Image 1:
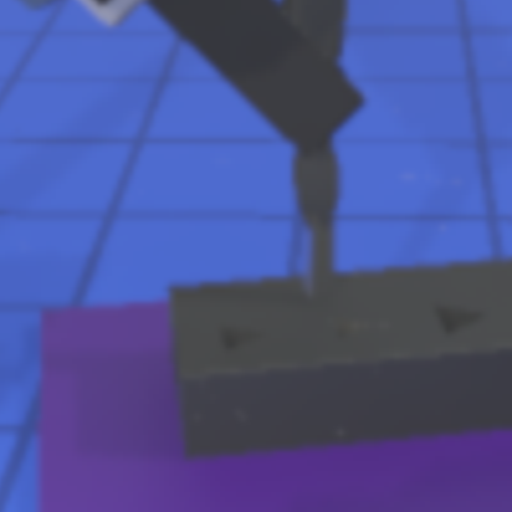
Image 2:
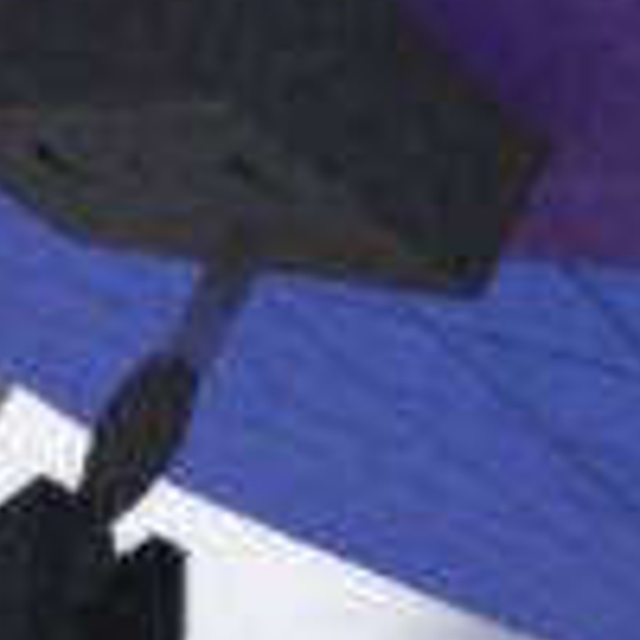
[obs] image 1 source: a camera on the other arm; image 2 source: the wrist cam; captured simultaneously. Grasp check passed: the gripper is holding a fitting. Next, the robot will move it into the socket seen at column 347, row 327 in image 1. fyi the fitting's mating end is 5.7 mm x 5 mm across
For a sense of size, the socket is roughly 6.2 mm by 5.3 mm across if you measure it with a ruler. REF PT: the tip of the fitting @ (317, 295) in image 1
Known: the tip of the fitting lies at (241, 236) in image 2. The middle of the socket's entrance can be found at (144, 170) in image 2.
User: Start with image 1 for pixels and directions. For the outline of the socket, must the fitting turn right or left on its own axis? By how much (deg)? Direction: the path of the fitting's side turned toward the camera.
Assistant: Unclear from this view: somewhere between 14 degrees left and 24 degrees right. A closer look or another angle would help.
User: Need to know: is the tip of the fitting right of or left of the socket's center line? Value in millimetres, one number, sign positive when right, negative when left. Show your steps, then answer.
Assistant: Tip at (317, 295), socket at (347, 327)
Gap along the axis ≈ 0.4 mm
Pushed straight in, it lands at (317, 297)
Its miss has a component of 30.2 px left
Scale that way ≈ 5.53 px/mm
Offset = 30.2 / 5.53 = 5.5 mm
So: -5.5
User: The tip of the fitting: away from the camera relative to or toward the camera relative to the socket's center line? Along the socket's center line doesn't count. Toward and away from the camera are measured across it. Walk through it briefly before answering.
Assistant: Image 1: tip at (317, 295), socket at (347, 327)
Image 2: tip at (241, 236), socket at (144, 170)
Let g be the gap along the axis, d the offset away from image 1's camera, and s the offset to the right in image 1
s ≈ -5.5 mm
In image 1 it looks 5.8 mm out along the axis: 0.86 g + 0.51 d + 0.01 s = 5.8
In image 2 it looks 12.0 mm across the axis (right is positive): 0.81 d - 0.58 s = 12.0
Solving: g = 0.4 mm, d = 10.9 mm
So: Away
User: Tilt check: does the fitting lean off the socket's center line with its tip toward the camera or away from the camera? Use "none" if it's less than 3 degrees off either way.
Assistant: none
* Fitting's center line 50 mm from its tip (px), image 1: (314, 28)
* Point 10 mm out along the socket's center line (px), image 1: (347, 277)
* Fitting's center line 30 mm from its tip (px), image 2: (105, 496)
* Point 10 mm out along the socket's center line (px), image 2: (95, 254)
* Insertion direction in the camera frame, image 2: [0.48, -0.80, 0.36]
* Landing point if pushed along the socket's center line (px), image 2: (243, 233)
